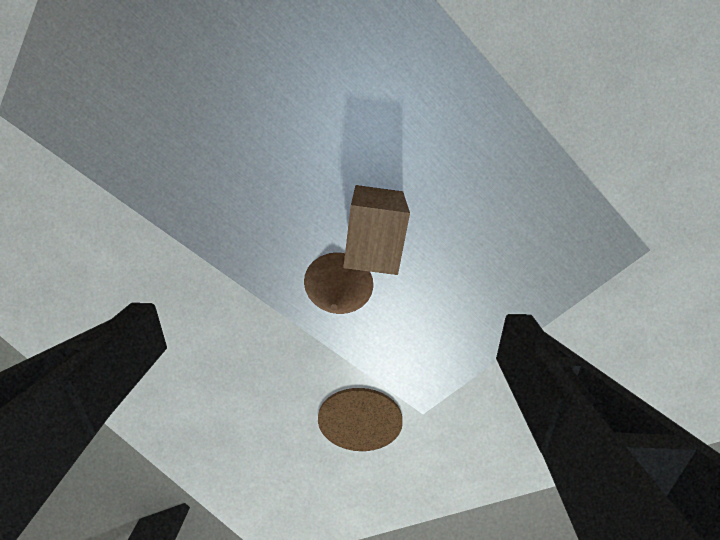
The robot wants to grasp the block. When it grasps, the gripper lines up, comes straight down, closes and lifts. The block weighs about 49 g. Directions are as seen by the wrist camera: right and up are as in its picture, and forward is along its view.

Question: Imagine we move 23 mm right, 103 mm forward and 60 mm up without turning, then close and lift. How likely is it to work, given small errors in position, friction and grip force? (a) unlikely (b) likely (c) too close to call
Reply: b

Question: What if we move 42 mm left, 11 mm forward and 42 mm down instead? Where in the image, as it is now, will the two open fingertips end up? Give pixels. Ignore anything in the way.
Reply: (62, 440) and (366, 453)

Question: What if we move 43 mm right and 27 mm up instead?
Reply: (294, 243) and (635, 251)

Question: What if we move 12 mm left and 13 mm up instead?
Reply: (125, 285) and (462, 295)

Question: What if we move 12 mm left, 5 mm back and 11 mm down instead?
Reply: (113, 365) and (465, 378)

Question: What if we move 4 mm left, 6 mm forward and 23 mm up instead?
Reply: (162, 256) and (481, 264)

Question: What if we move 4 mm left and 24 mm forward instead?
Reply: (187, 316) and (464, 325)

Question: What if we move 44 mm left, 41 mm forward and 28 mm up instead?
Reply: (116, 248) and (361, 254)

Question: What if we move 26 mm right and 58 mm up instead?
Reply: (242, 148) and (582, 153)
